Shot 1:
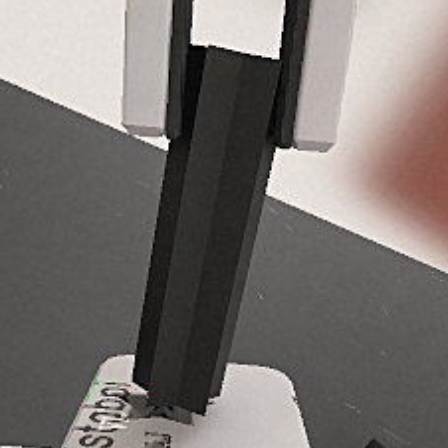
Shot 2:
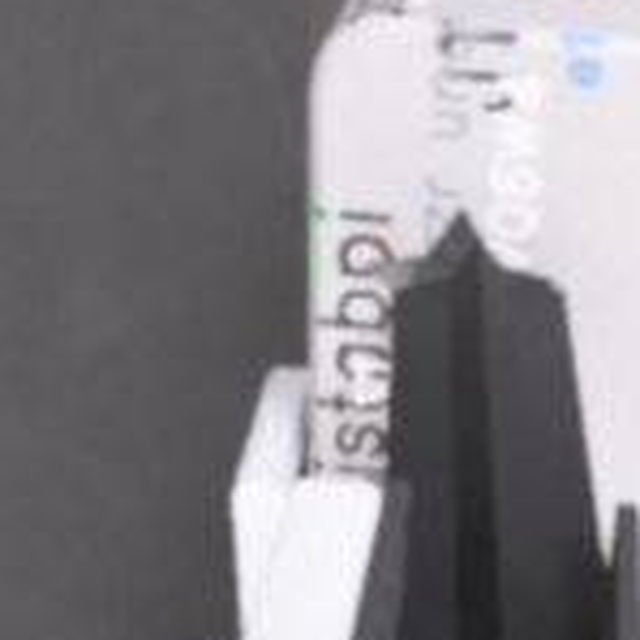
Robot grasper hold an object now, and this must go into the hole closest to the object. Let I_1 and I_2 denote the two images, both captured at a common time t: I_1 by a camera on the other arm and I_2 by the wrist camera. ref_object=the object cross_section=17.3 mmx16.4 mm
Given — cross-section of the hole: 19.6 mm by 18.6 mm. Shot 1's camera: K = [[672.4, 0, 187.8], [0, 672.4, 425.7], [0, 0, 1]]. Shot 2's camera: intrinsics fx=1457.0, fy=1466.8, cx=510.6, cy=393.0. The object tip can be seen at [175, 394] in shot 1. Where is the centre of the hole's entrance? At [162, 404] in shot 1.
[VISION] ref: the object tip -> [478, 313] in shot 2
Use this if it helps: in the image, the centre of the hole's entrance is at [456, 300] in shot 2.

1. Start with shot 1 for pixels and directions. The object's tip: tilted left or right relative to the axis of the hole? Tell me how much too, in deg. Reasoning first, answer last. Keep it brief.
Tip at [175, 394]
50 mm back along its center line: [231, 104]
If it were straight, that would be at [198, 100]
The difference has a component of 33.0 px right
At about 6.41 px/mm, that's 33.0 / 6.41 = 5.1 mm
Its back end leans asin(5.1 / 50) = 6° that way, so its tip points left
=> 6° left
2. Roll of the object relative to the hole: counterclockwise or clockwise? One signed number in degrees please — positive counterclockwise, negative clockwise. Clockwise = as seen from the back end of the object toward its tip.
3
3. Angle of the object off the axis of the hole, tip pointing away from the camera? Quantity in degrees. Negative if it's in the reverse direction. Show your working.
If it were straight, the object would be seen about 68° from end-on
It's seen about 66° from end-on
Its back end leans 68 - 66 = 2° towards the camera, so its tip points away from the camera
=> 2
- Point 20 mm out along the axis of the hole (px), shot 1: [169, 300]
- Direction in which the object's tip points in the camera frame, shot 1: [-0.18, 0.88, 0.45]
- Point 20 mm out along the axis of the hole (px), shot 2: [436, 405]
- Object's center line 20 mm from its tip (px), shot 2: [484, 429]
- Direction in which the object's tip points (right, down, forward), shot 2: [-0.05, -0.56, 0.83]
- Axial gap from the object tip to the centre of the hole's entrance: 2.2 mm
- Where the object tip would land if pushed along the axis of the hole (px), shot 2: [479, 302]
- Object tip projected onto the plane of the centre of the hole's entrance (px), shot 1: [174, 405]
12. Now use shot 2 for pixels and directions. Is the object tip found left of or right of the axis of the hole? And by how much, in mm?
2.4 mm right
